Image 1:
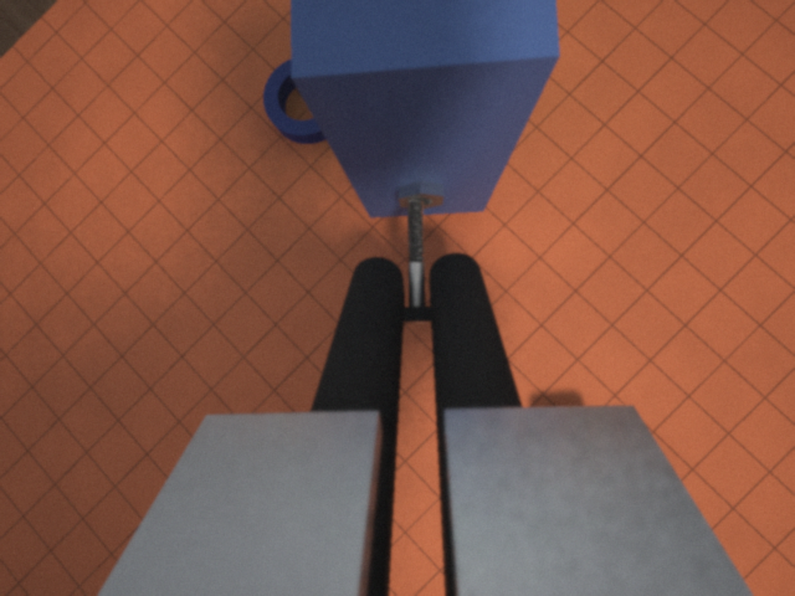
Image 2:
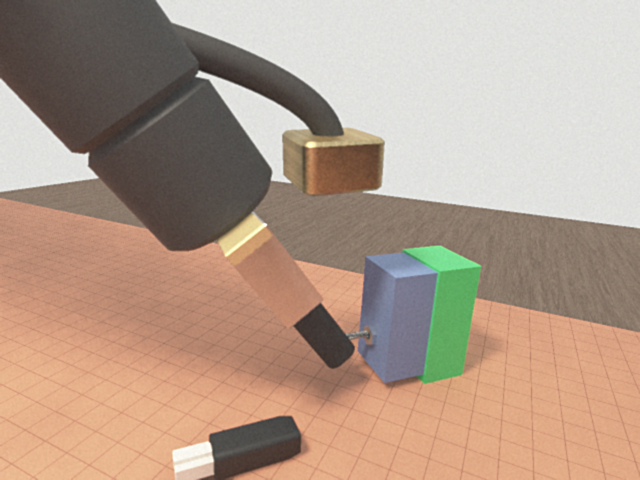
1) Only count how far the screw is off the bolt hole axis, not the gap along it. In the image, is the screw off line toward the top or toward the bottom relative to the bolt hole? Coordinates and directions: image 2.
Toward the top
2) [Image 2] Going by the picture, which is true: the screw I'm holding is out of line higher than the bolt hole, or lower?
higher
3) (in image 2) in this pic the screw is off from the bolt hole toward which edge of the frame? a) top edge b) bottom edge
a
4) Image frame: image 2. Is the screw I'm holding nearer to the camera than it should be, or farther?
It's farther than it should be.
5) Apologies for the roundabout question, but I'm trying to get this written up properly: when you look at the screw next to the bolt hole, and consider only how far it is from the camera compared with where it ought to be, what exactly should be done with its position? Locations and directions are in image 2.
Move it closer to the camera
